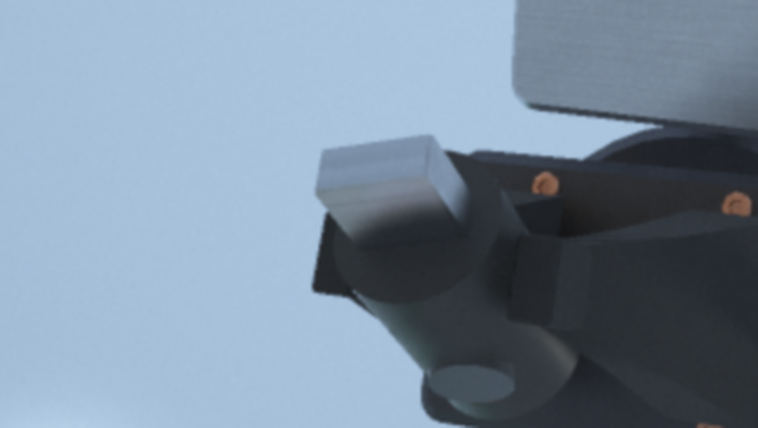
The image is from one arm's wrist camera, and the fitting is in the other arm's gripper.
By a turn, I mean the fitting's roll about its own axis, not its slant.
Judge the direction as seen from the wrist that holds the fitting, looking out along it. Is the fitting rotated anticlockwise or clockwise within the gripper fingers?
clockwise

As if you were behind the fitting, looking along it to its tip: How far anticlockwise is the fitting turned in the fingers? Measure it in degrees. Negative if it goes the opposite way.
-15

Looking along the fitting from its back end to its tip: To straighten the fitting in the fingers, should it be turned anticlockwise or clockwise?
anticlockwise
